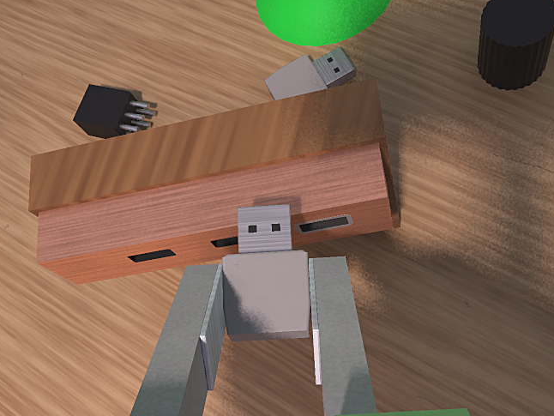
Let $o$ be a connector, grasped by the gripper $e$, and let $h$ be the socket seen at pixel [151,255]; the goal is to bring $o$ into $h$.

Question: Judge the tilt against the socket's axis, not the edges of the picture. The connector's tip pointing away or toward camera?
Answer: toward

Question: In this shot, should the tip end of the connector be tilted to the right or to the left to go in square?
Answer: It should be tilted to the left.

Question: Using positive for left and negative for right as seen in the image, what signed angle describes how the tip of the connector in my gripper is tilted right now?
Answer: -2°

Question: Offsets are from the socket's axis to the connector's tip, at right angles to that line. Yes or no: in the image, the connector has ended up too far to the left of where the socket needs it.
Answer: No

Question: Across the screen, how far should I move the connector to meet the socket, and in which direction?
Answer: 28.4 mm to the left

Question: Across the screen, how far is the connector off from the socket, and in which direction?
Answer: 28.4 mm to the right

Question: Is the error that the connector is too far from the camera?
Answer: No

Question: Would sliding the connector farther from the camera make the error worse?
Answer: No

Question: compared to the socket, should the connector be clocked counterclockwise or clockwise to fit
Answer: counterclockwise

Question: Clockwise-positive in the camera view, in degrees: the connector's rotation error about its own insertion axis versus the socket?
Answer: 11°
